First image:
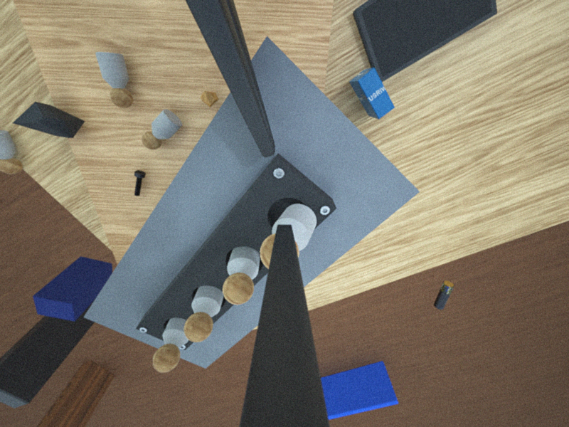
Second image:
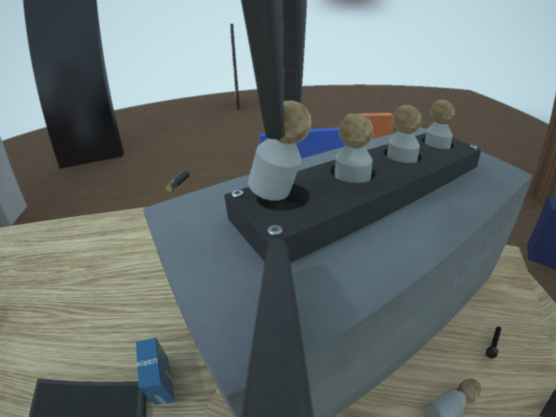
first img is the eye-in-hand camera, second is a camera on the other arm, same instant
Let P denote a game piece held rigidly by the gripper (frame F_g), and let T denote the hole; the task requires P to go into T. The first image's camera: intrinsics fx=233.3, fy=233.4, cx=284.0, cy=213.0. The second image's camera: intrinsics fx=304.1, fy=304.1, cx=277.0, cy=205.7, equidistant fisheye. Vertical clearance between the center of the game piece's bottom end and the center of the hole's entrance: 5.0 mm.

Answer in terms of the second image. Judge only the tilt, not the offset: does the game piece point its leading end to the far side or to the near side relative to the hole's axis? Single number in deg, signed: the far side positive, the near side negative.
8
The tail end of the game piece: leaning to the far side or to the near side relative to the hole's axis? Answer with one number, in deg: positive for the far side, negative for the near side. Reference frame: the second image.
-8
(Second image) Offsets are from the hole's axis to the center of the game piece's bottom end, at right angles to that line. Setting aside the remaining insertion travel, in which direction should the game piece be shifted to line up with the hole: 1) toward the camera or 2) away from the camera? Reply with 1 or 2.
1
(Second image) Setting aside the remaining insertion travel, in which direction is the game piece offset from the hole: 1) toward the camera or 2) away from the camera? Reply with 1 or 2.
2
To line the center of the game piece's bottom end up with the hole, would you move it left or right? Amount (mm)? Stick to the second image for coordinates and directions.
7.0 mm right
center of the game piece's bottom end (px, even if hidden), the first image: [299, 219]
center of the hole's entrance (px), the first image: [288, 216]
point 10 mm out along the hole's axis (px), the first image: [288, 224]
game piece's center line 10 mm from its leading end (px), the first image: [295, 226]
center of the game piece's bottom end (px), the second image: [268, 186]
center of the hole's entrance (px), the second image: [283, 196]
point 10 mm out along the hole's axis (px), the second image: [282, 178]
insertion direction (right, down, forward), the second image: [0.04, 0.84, 0.54]
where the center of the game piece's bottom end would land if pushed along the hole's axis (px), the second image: [269, 195]
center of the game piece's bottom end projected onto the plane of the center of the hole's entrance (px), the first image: [299, 215]
